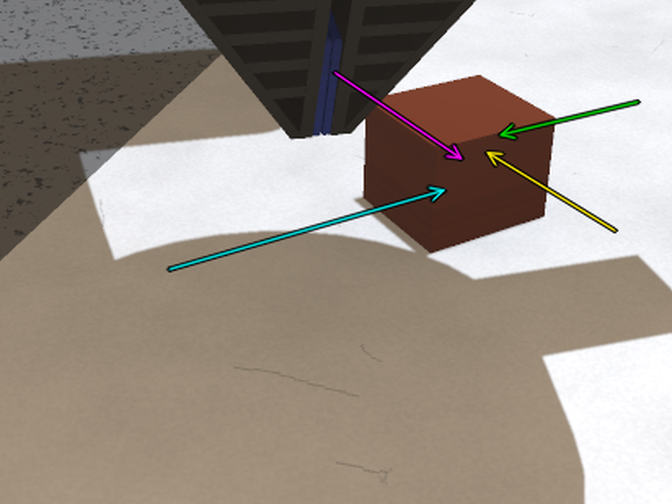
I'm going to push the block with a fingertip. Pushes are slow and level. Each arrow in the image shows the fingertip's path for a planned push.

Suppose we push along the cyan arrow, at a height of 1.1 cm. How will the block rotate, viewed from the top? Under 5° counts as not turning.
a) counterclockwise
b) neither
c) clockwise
a

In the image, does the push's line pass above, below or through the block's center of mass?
Below it

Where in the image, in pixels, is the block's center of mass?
(456, 158)

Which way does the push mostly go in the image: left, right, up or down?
right

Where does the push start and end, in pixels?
From (169, 269) to (443, 190)
